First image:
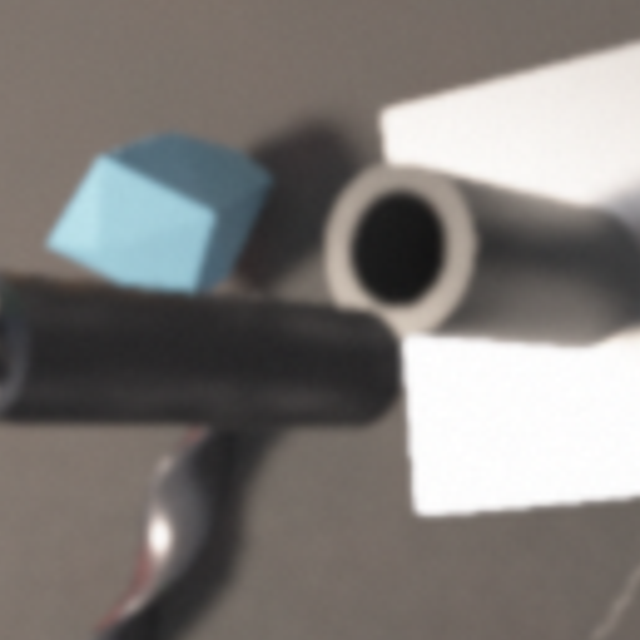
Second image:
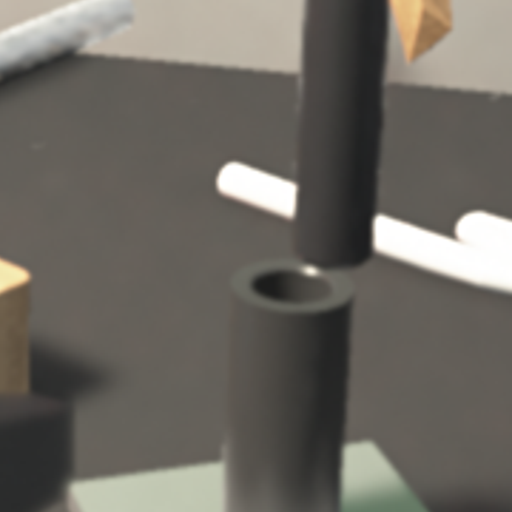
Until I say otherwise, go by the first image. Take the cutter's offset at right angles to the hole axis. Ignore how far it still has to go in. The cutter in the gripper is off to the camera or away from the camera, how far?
To the camera, 3.2 mm.
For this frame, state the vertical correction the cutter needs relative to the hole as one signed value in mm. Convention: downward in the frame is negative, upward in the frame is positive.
+11.0 mm
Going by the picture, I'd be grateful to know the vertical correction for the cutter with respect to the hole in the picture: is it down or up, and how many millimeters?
Up, 11.0 mm
